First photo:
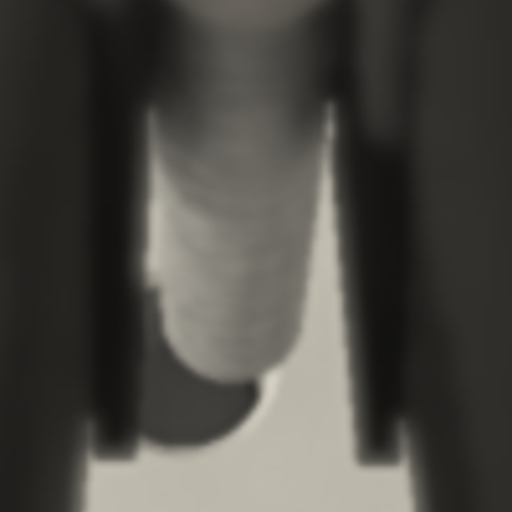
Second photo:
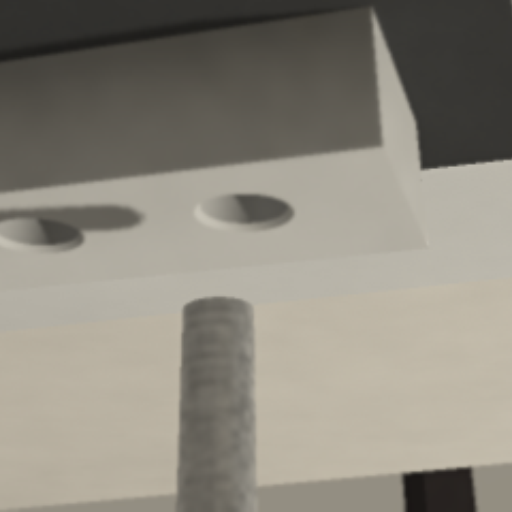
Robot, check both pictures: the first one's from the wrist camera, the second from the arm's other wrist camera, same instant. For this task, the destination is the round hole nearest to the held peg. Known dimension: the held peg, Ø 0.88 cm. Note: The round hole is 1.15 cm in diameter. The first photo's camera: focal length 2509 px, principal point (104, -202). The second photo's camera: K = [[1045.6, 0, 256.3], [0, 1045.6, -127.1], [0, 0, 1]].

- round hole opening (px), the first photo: (182, 359)
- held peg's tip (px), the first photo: (233, 312)
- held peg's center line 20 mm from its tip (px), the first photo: (236, 212)
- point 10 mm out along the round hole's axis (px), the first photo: (183, 311)
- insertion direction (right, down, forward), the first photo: [0.02, 0.50, 0.86]
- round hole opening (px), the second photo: (244, 213)
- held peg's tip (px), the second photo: (218, 310)
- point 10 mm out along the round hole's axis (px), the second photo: (243, 292)
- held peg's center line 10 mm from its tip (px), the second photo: (217, 398)
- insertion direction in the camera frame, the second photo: [0.00, -0.77, 0.63]
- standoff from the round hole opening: 12.4 mm
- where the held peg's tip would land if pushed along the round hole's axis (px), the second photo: (220, 210)
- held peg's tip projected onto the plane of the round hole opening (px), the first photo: (228, 373)

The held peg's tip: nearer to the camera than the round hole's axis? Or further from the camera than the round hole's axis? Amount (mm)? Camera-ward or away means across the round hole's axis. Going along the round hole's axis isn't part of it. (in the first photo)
0.7 mm nearer

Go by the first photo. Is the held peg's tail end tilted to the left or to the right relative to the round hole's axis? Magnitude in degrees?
1° left
